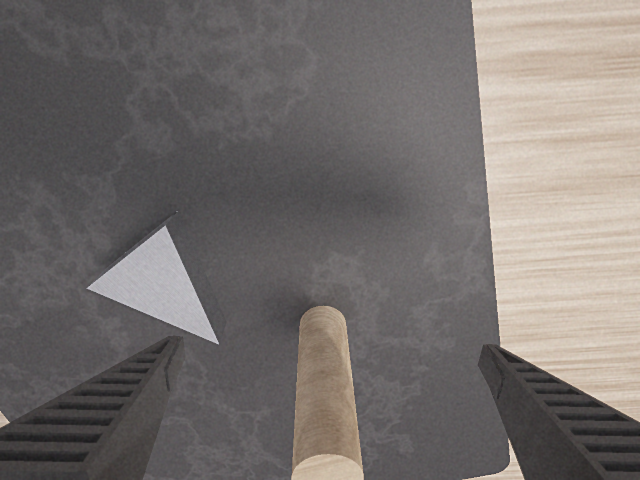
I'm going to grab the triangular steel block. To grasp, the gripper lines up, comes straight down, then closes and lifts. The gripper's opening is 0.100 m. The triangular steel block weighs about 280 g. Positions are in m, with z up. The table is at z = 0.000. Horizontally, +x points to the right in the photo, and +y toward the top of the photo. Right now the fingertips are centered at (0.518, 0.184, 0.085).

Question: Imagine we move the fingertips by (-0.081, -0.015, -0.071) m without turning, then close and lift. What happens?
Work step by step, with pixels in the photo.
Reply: Open fingertips: (68, 279) and (267, 285)
Their height above the table: 0.014 m
Way in: clear.
The fingers overlap it by 0.006 m from their tips.
Width at the pads: 0.054 m
Once gripped, the pads press on it about 10° from head-on.
Weight: about 280 g
Center of mass: (165, 278), 0.008 m horizontally from the middle of where it's gripped
The pads can hold that.
Answer: It's held firmly, and lifts cleanly.
